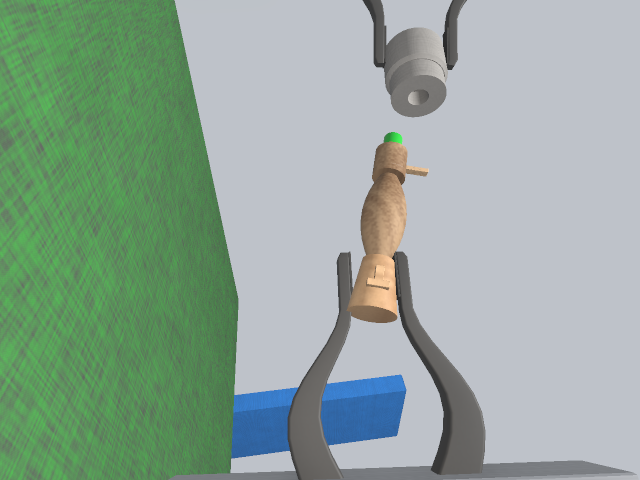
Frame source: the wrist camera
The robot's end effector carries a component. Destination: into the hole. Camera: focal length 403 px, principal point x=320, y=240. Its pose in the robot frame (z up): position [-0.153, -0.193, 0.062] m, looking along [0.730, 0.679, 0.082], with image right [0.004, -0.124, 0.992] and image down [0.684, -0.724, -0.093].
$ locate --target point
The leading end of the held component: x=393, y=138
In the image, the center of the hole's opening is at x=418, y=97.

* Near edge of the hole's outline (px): x=417, y=89
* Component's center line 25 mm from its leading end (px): x=386, y=193
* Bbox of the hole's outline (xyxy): [408, 89, 428, 105]
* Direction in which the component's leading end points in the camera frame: [0.18, -0.87, 0.46]
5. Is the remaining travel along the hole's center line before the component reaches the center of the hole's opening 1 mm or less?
No
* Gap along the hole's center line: 10.6 mm
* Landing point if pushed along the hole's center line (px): x=391, y=116
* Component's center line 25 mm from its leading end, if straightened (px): x=398, y=195
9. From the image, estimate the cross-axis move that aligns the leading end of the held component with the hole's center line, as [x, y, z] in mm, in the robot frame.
[-9.3, -3.7, 7.8]
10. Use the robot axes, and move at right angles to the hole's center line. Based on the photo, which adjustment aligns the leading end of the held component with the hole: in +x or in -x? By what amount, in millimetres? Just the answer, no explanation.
-x, 9.3 mm
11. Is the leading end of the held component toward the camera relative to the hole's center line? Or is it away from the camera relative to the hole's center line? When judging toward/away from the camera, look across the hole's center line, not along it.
Away
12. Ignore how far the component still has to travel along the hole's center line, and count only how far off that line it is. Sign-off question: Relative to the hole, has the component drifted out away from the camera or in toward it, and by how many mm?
Out away from the camera, 7.3 mm
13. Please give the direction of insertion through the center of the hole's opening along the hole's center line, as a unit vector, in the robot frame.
[-0.27, 0.95, 0.14]
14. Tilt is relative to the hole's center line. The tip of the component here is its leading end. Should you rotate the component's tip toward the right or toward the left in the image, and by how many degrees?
Toward the left, 9°
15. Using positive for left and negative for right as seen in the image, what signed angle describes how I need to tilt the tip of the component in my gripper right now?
9°
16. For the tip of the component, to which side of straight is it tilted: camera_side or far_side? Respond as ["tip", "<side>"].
["tip", "far_side"]
